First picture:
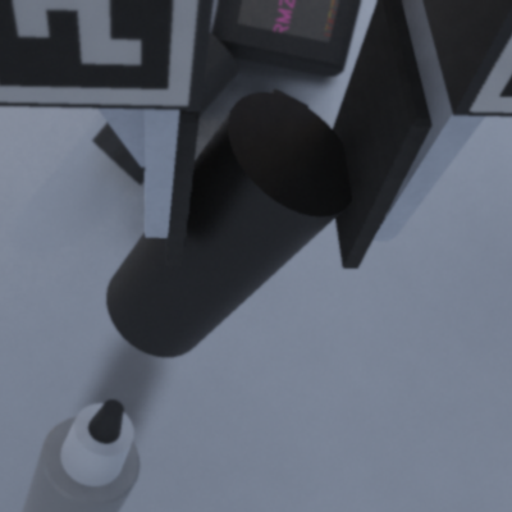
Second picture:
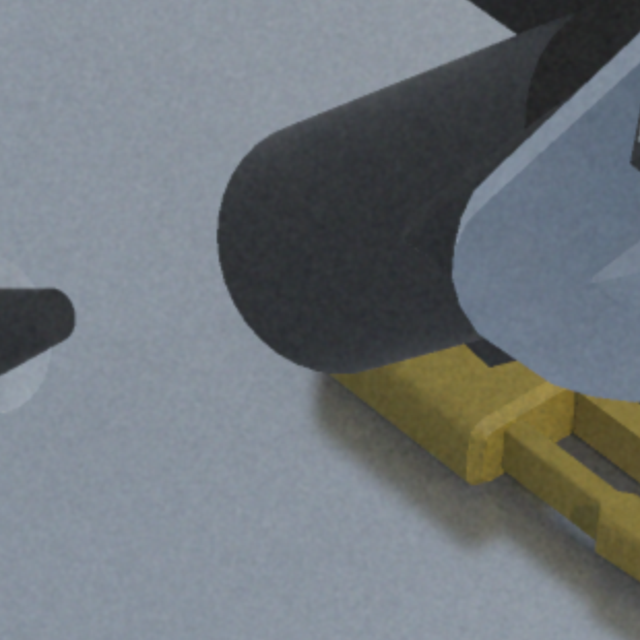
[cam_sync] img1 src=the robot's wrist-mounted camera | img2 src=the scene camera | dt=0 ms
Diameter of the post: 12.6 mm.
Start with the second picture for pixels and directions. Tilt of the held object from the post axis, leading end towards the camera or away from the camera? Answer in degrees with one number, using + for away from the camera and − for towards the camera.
13
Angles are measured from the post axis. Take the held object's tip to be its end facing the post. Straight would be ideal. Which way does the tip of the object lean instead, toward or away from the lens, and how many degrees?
Away from the lens, 13°
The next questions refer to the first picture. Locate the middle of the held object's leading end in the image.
(156, 309)
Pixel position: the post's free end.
(113, 408)
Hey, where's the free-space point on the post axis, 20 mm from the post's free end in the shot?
(143, 340)
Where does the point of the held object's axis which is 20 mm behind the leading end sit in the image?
(222, 234)
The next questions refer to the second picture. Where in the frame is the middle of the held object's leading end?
(329, 247)
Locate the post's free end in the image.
(53, 315)
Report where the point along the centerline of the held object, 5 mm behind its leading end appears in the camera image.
(369, 234)
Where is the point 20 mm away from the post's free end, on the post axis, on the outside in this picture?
(248, 265)
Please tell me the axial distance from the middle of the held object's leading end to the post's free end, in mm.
27.3
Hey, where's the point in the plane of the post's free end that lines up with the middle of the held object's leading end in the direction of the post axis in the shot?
(56, 317)
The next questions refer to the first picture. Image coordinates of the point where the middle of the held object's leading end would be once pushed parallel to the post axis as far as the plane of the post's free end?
(113, 406)
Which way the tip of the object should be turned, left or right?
It should be turned to the right.
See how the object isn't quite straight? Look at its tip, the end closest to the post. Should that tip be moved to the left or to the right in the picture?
Right
